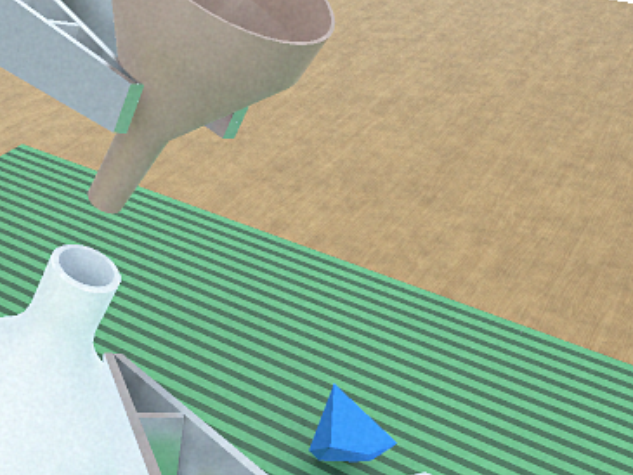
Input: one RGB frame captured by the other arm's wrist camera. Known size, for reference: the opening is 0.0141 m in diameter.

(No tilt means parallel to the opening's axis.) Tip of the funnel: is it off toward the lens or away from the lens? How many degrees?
Away from the lens, 6.0°
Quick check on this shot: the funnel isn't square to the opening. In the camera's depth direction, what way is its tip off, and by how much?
Away from the camera, 6.0°
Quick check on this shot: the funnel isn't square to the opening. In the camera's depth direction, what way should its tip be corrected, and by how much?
Toward the camera, 6.0°
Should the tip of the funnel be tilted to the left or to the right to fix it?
The tip should be tilted to the right.
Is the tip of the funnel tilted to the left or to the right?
The tip is tilted to the left.
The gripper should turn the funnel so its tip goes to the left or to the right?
So the tip goes to the right.
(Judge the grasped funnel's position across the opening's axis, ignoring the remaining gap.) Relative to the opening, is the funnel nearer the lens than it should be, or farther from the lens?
Farther
